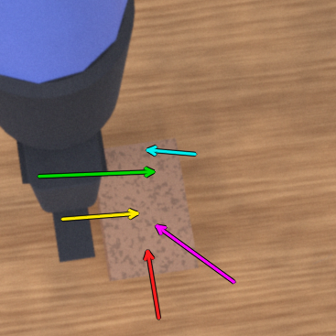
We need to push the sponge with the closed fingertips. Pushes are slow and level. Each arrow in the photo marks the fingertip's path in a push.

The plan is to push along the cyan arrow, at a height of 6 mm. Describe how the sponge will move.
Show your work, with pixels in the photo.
The push goes from [195, 154] to [147, 150].
In the photo, it goes mostly left.
The center of mass is at [141, 211].
The push's line passes above the center of mass.
Pushing left, above the center of mass, turns it counterclockwise.
Answer: It slides, and turns counterclockwise by about 20° (seen from above).
